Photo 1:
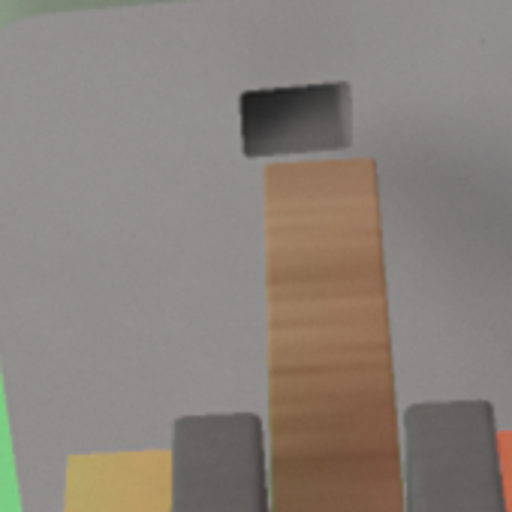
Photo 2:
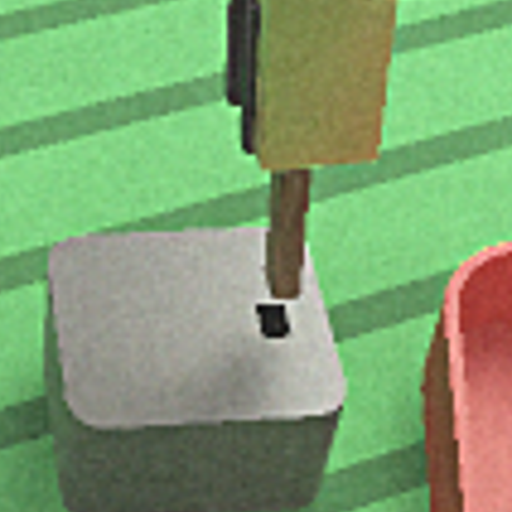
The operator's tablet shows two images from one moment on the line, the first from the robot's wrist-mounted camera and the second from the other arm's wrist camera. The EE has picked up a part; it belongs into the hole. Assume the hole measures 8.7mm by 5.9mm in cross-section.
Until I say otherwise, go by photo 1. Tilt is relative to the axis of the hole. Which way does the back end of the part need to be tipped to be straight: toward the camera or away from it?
The back end needs to be tipped toward the camera.
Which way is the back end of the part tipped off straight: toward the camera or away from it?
The back end is tipped away from the camera.
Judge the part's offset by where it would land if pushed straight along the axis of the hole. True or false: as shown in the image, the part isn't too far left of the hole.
True
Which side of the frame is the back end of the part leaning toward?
Left
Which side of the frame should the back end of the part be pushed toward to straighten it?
Right
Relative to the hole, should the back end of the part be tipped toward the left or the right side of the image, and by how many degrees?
Toward the right side, 5 degrees
